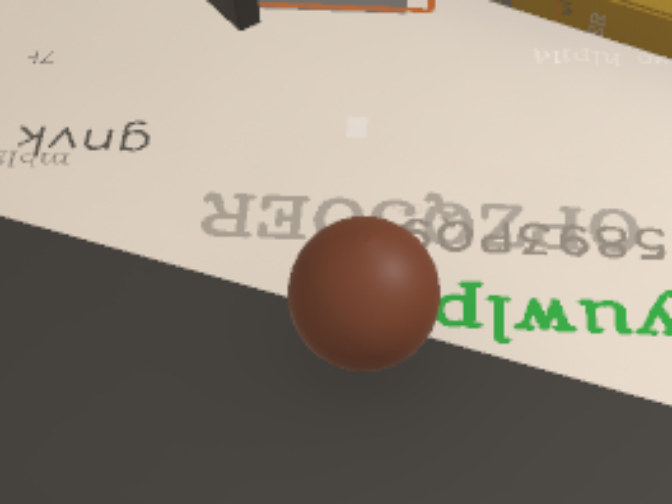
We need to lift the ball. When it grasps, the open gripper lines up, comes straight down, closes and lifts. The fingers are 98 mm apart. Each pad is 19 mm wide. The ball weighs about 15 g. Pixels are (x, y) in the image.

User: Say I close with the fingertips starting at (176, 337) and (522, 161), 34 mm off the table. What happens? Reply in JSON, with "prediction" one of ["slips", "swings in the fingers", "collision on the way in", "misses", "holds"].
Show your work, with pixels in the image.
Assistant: Way in: clear.
The fingers overlap it by 2 mm from their tips.
They meet a corner or a slope.
That's too steep for friction to hold.
Answer: {"prediction": "slips"}
